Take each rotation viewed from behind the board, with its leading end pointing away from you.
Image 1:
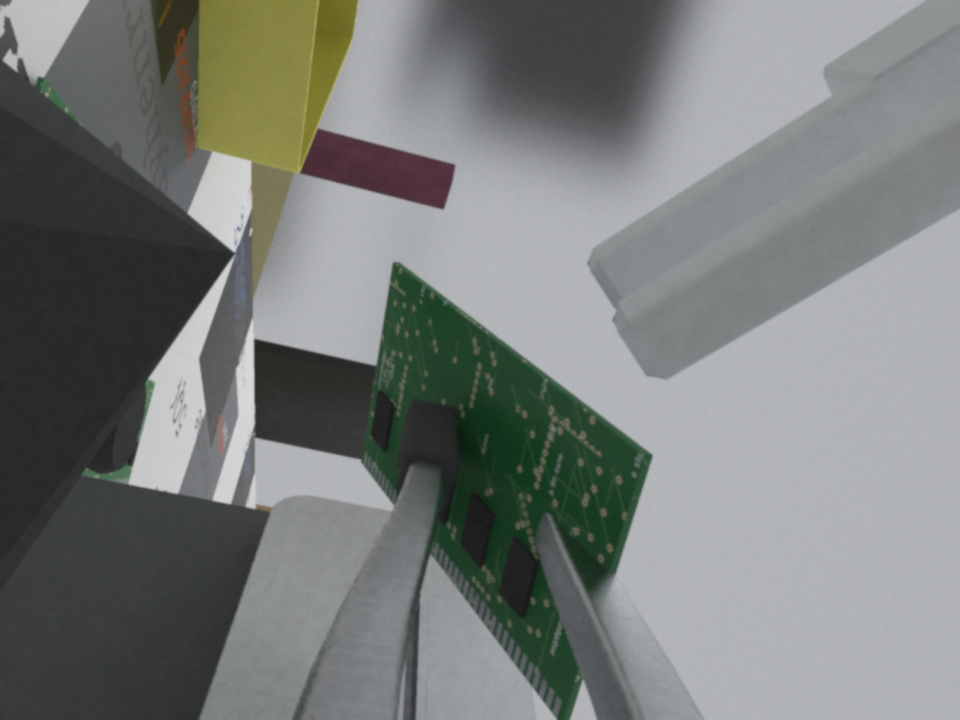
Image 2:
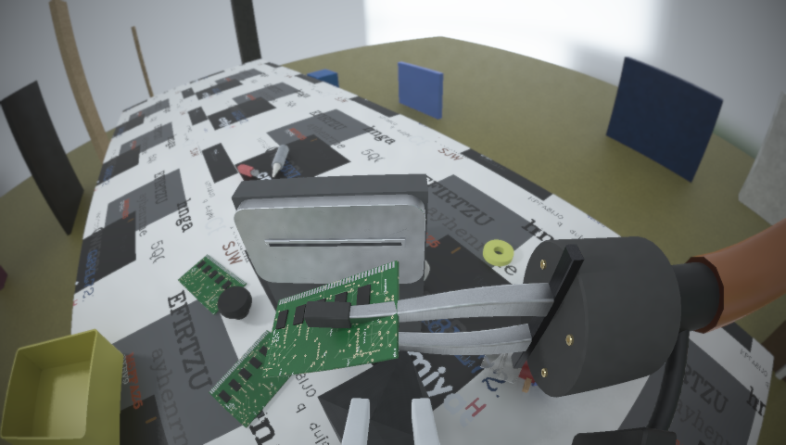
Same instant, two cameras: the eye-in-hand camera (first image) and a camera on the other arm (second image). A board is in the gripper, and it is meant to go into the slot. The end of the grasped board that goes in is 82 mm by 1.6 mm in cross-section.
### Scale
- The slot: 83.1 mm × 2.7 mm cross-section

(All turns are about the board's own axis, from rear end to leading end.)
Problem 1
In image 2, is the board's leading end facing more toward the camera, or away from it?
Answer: away

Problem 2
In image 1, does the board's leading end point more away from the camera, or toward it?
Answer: away

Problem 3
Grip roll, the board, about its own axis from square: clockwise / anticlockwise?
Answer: anticlockwise
